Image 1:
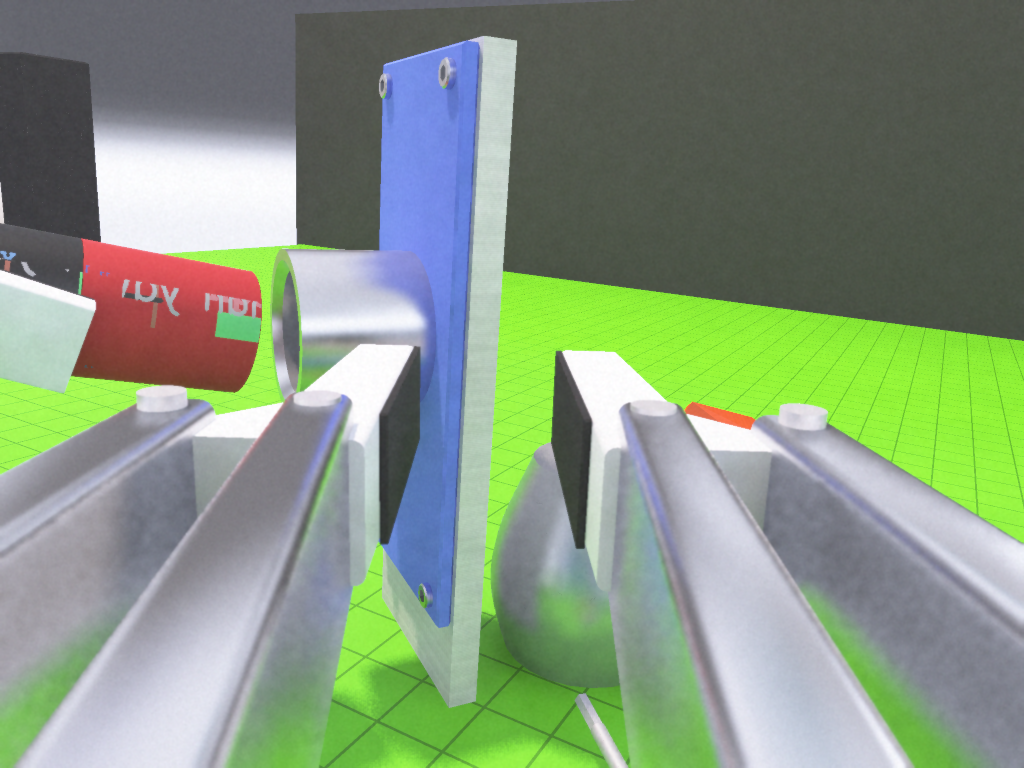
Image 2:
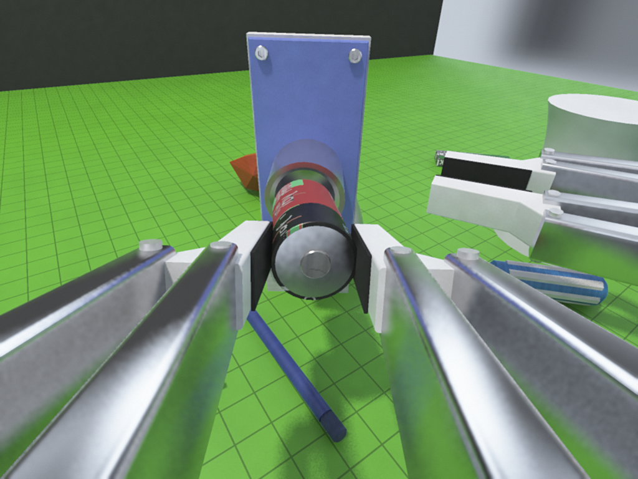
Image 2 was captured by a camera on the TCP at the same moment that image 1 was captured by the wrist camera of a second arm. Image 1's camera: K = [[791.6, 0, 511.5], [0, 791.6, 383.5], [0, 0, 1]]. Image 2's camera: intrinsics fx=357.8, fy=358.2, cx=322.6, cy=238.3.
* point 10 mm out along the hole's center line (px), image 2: (303, 211)
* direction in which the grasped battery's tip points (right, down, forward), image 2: [-0.12, -0.39, 0.91]
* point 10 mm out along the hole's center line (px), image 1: (236, 333)
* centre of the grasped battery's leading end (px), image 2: (303, 209)
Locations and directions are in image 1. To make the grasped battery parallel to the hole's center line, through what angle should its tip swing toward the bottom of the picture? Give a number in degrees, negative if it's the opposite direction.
-10
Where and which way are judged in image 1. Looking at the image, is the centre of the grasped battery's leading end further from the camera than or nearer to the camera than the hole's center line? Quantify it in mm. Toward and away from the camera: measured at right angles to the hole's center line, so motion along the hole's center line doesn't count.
0.1 mm nearer
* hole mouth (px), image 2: (304, 200)
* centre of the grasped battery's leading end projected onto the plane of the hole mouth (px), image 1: (284, 330)
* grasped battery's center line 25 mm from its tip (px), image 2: (308, 231)
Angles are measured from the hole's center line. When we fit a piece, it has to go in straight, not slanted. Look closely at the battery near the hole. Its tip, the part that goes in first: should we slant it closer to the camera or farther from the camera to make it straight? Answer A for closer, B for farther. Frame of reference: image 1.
A
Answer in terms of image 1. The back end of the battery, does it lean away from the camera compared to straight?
No
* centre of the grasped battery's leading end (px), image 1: (242, 332)
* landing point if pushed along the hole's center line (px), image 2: (304, 199)
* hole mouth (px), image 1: (284, 332)
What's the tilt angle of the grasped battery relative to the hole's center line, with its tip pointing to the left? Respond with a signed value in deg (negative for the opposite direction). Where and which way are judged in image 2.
+6
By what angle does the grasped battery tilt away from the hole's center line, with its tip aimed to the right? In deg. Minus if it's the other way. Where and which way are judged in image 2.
-6
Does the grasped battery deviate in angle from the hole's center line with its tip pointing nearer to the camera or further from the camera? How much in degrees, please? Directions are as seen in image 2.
12° further
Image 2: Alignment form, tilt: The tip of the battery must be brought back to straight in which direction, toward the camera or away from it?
The tip must be brought back 12° toward the camera.
